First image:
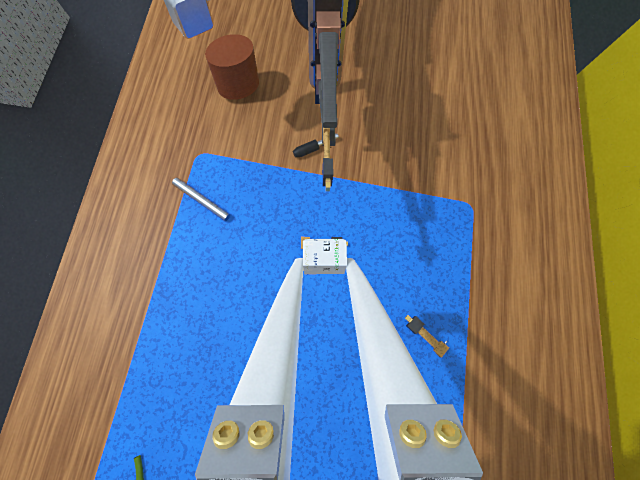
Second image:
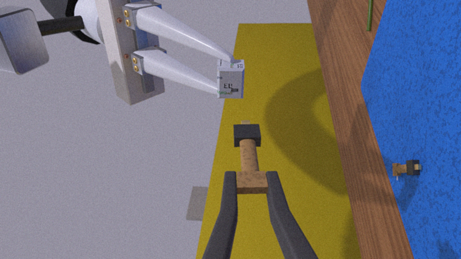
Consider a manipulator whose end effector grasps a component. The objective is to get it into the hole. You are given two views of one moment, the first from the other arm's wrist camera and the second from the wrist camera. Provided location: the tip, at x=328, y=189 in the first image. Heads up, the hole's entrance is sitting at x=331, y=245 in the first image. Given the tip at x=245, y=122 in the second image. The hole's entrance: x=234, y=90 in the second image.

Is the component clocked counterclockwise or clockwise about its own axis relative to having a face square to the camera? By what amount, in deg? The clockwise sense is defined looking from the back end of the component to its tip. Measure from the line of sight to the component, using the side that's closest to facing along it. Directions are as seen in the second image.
Hard to tell from this view: probably between 30° clockwise and 8° counterclockwise. A closer look or another angle would help.

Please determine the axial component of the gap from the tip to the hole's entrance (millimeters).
41.5 mm

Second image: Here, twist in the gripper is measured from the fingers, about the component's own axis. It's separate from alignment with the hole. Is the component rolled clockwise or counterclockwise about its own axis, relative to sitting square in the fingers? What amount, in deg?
Hard to tell from this view: somewhere between 22° clockwise and 12° counterclockwise. A closer look or another angle would help.

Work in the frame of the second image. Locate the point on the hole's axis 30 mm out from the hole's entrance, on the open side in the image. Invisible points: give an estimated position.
x=235, y=113

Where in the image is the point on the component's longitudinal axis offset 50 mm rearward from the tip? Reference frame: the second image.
x=251, y=182

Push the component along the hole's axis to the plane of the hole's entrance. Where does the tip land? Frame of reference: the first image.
x=329, y=248

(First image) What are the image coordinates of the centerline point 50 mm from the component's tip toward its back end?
x=326, y=129

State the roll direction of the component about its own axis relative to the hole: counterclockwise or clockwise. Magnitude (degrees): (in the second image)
Unclear from this view: probably between 27° clockwise and 6° counterclockwise. I'd look again from closer, or from another side.

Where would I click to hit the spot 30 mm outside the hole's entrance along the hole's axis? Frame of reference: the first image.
x=330, y=200

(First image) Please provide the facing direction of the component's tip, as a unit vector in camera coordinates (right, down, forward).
[0.01, 0.93, -0.37]

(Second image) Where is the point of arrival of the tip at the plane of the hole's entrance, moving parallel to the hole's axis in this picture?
x=242, y=89

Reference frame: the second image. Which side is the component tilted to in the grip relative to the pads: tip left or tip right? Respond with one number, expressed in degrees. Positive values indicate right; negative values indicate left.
0

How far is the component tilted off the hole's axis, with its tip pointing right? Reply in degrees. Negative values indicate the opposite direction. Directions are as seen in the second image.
-1

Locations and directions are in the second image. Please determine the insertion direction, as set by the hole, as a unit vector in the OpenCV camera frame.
[0.00, -0.59, 0.81]

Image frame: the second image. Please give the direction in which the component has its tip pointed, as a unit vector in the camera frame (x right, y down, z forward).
[-0.02, -0.58, 0.81]

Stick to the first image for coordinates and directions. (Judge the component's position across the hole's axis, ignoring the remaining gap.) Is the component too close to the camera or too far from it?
Too far

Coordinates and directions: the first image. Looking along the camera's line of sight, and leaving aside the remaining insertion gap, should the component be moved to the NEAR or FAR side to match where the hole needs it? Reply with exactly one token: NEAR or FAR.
NEAR
